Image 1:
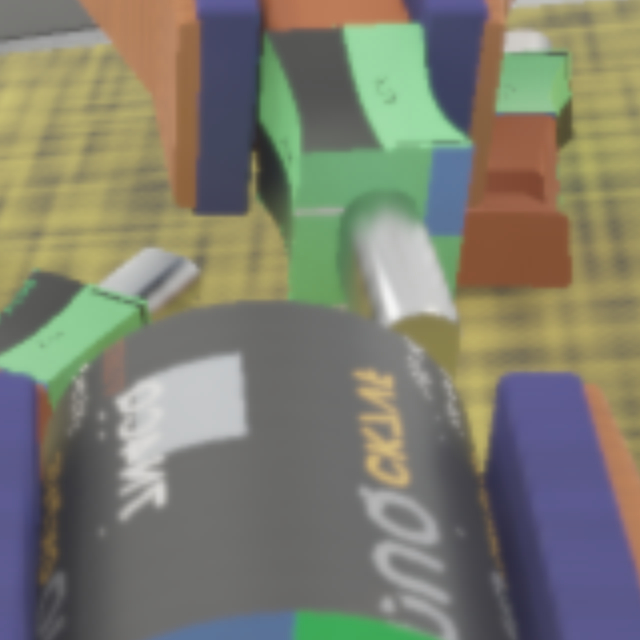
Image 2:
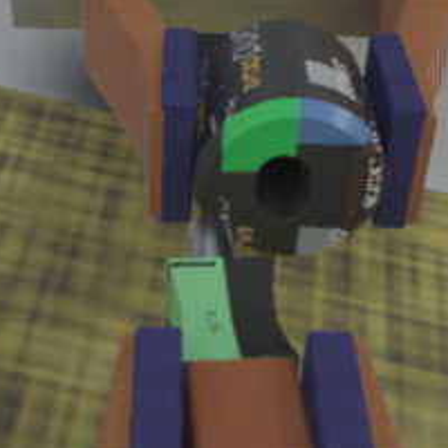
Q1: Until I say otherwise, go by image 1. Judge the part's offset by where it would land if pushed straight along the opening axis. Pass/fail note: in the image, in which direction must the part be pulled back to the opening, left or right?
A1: Left
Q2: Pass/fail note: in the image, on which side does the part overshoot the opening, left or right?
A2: Right
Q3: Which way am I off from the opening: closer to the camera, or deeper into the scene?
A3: Deeper into the scene.
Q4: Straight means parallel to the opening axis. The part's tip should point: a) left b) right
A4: a
